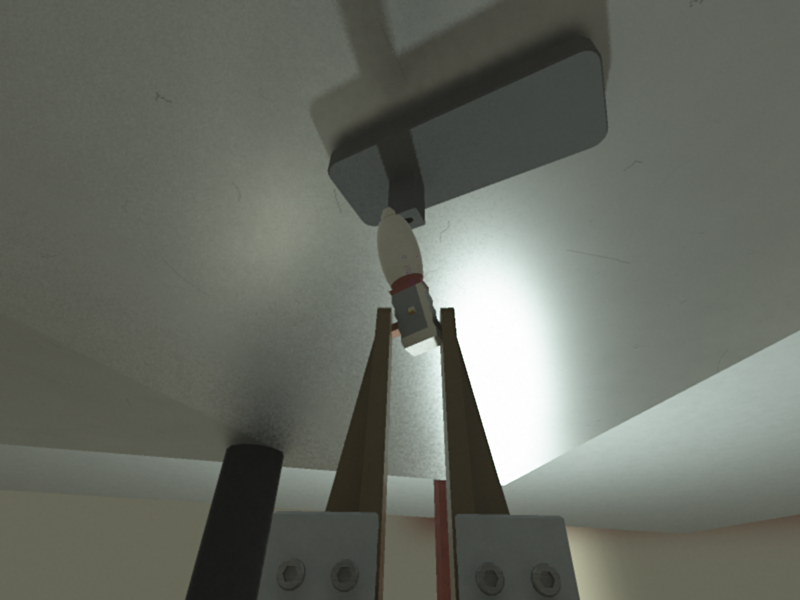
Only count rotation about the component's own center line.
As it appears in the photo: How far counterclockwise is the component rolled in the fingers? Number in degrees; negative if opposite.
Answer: 23.5
